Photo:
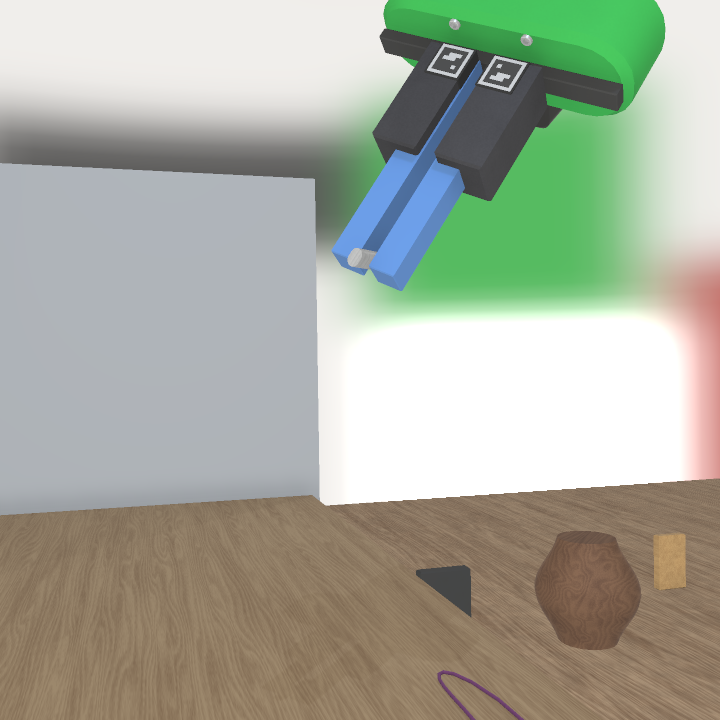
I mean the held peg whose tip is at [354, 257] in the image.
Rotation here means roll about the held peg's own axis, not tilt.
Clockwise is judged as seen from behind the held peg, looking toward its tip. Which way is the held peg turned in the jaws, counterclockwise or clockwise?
Counterclockwise

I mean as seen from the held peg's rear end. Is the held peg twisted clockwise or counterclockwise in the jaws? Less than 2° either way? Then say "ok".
Counterclockwise
